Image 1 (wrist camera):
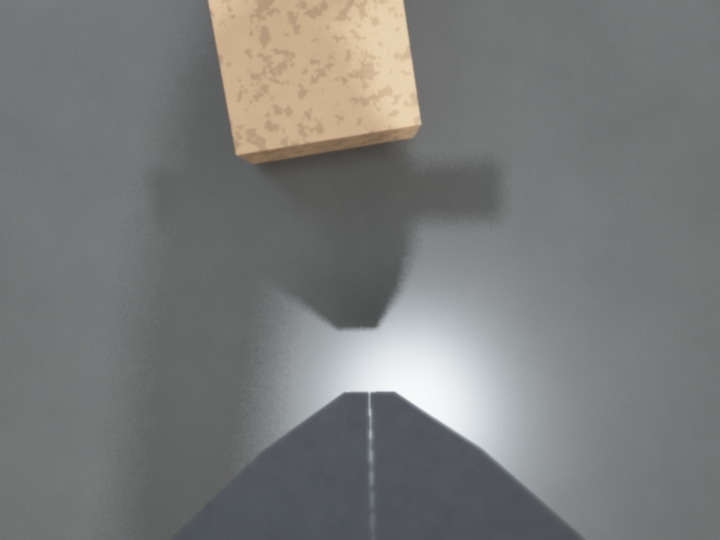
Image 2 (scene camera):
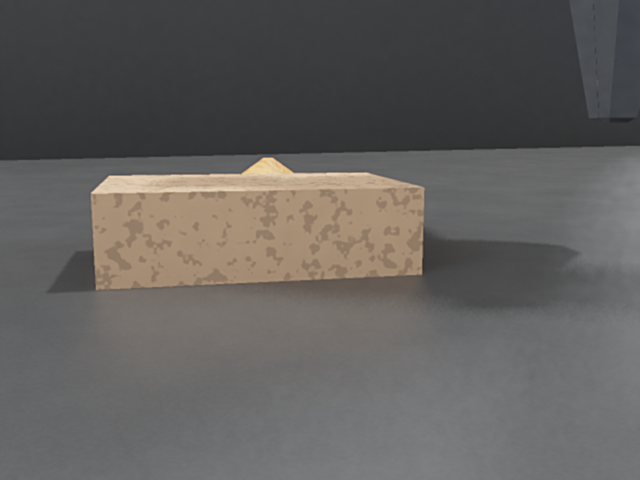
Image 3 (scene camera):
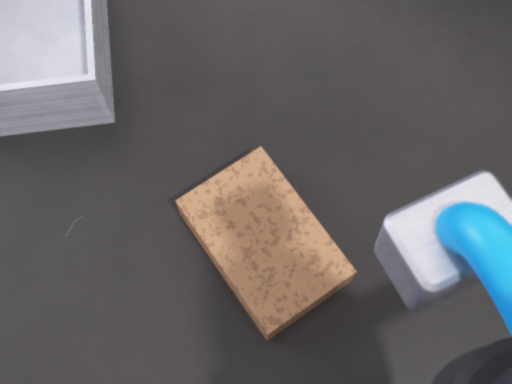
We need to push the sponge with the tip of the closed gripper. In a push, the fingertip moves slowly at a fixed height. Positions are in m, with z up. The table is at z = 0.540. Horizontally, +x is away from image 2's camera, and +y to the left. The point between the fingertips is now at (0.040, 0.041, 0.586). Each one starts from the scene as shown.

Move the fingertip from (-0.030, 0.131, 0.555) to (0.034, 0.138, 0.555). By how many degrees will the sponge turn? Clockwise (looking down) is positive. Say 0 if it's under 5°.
-46

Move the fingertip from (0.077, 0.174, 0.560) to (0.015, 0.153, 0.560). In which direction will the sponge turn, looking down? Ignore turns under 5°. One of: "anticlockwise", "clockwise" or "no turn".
clockwise

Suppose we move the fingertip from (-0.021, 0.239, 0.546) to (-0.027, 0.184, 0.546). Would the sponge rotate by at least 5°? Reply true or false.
true

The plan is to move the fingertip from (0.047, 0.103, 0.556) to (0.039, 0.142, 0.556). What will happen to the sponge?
It slides, and turns counterclockwise by about 5° (seen from above).

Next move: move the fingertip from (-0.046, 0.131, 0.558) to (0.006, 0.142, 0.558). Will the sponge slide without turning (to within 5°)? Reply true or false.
false

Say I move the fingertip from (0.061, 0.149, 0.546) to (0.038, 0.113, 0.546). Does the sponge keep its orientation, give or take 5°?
No.

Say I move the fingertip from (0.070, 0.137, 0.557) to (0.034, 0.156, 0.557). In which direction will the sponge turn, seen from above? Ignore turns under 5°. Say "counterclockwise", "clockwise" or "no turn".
clockwise

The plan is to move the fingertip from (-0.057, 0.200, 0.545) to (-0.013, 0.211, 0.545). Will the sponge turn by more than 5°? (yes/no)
yes
